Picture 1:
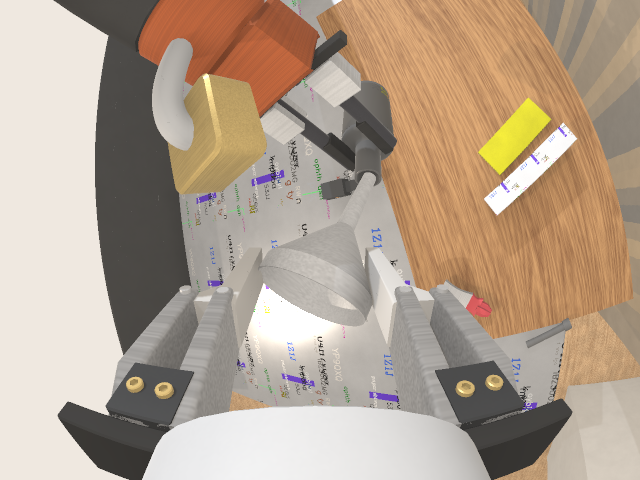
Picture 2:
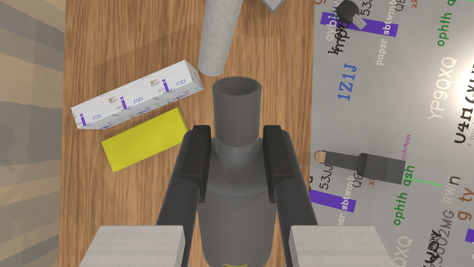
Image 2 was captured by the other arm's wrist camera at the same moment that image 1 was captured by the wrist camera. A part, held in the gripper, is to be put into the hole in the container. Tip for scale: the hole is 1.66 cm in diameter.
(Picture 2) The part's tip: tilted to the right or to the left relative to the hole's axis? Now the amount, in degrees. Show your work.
Tip at (210, 68)
20 mm back along its center line: (222, 9)
If it were straight, that would be at (206, 2)
The difference has a component of 16.1 px to the right
At about 3.49 px/mm, that's 16.1 / 3.49 = 4.6 mm
Its back end leans asin(4.6 / 20) = 13° that way, so its tip points to the left
Answer: Left, 13°

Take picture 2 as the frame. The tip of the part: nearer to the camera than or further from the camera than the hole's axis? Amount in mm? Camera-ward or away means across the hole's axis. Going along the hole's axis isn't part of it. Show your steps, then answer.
Picture 2: tip at (210, 68), hole at (236, 85)
Picture 1: tip at (369, 177), hole at (368, 178)
Let g be the gap along the axis, d the offset away from picture 2's camera, and s the offset to the right in picture 2
s ≈ -9.3 mm
In picture 2 it looks 5.7 mm out along the axis: 0.91 g + 0.41 d + 0.02 s = 5.7
In picture 1 it looks 1.1 mm across the axis (right is positive): 0.65 d - 0.76 s = 1.1
Solving: g = 10.6 mm, d = -9.2 mm
Answer: Nearer, 9.2 mm

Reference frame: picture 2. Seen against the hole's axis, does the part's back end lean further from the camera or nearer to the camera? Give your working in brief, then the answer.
If it were straight, the part would be seen about 69° from end-on
It's seen about 56° from end-on
Its back end leans 69 - 56 = 13° nearer to the camera, so its tip points further from the camera
Answer: Nearer
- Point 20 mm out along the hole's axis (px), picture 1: (367, 200)
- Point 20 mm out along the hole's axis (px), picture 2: (236, 31)
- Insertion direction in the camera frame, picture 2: [0.00, 0.82, 0.57]
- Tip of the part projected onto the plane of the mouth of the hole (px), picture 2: (212, 96)
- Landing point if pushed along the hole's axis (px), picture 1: (369, 165)
